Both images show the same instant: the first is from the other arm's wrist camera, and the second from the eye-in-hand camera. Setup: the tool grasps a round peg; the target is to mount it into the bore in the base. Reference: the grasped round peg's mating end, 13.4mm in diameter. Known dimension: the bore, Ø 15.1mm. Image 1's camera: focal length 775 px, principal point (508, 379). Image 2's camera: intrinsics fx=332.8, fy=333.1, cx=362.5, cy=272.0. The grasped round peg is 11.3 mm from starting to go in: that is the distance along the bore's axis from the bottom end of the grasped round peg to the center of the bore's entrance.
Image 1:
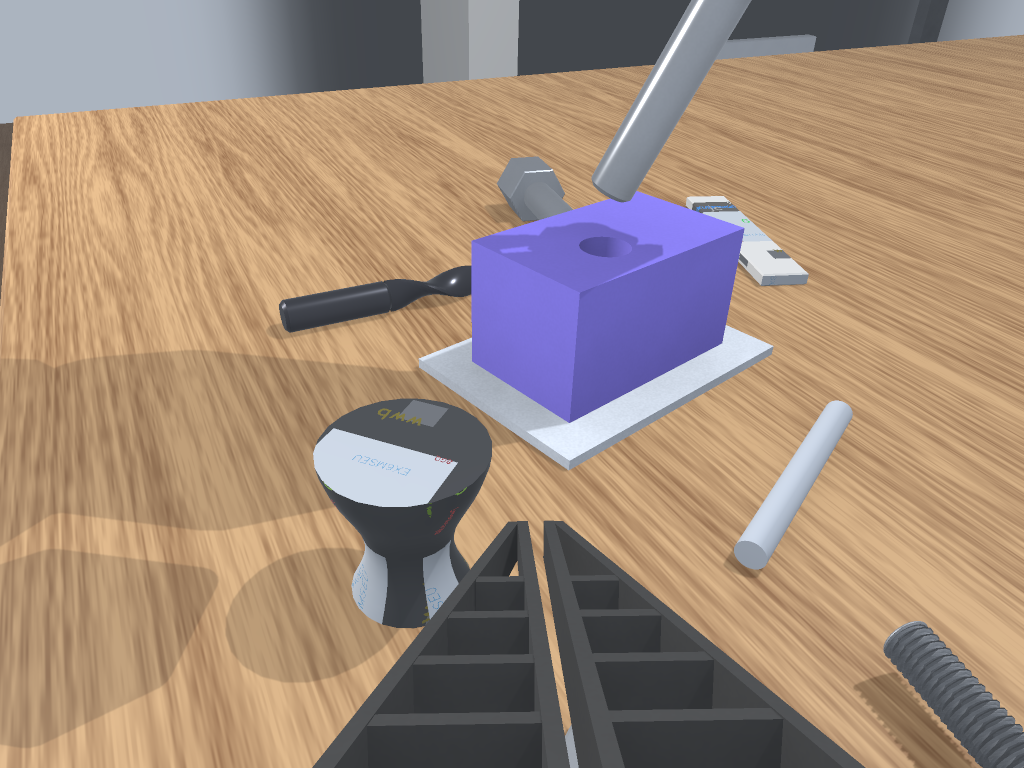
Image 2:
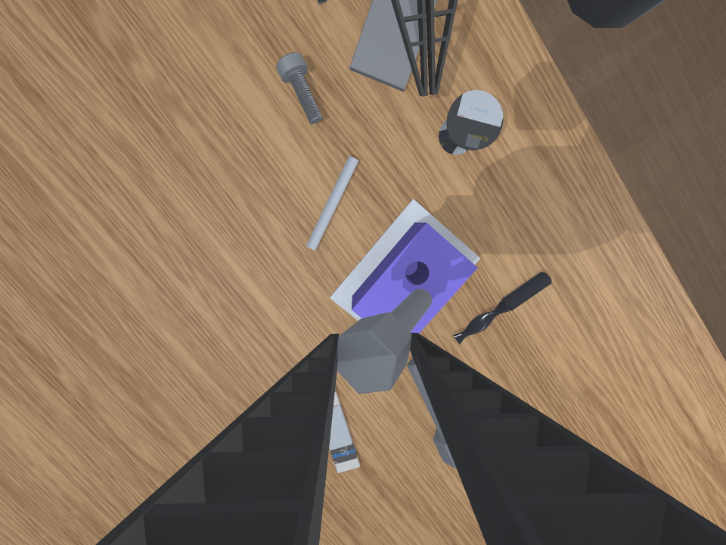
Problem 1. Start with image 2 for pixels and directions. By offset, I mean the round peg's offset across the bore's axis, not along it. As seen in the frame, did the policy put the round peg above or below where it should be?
Below
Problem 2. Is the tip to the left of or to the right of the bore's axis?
Right
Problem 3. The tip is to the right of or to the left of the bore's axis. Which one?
Right
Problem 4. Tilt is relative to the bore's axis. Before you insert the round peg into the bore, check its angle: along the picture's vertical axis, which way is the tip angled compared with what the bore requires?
Up
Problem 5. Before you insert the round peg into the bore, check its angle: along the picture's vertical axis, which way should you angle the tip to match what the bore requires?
Down
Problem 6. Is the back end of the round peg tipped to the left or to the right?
left
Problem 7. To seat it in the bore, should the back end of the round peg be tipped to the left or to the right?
right
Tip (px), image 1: (608, 192)
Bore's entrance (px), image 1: (605, 246)
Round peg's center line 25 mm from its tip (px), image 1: (654, 114)
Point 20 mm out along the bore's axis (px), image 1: (612, 177)
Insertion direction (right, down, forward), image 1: [-0.02, 0.85, 0.53]
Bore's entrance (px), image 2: (417, 273)
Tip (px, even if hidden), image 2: (421, 299)
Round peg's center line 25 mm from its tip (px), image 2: (409, 311)
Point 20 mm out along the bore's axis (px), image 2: (423, 278)
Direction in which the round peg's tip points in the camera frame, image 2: [0.40, -0.20, 0.90]
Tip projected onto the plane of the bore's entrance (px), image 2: (417, 294)
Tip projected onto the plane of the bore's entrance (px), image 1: (605, 228)
